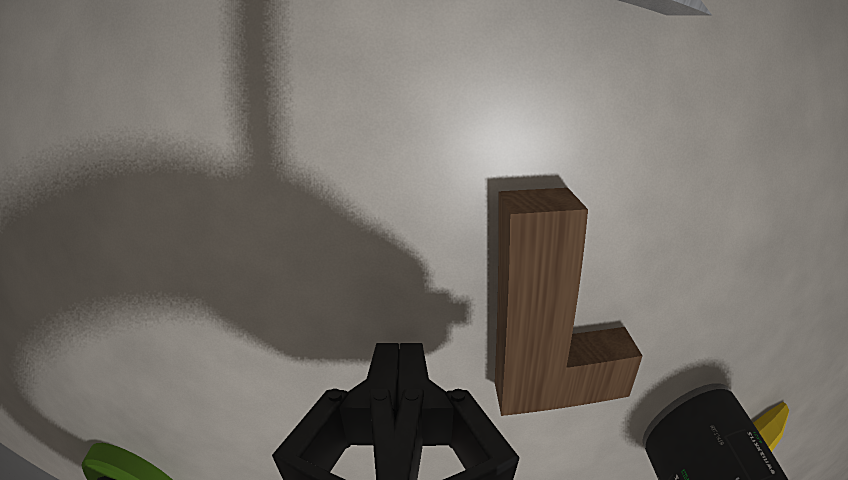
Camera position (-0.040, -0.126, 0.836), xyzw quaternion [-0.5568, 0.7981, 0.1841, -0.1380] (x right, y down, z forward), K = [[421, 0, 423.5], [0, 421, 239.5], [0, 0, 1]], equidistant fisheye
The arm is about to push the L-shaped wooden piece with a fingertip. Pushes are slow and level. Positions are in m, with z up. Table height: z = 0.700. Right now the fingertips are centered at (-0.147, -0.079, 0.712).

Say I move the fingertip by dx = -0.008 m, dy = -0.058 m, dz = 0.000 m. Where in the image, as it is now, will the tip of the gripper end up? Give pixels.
(545, 336)

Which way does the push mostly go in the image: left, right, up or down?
right

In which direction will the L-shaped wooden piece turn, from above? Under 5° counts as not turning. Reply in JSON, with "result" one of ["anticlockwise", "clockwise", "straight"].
{"result": "straight"}
